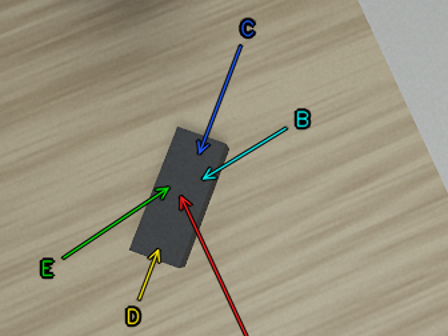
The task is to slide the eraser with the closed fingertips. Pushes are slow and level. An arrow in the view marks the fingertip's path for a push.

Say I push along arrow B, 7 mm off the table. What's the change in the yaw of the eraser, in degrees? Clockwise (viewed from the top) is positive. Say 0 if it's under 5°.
-19
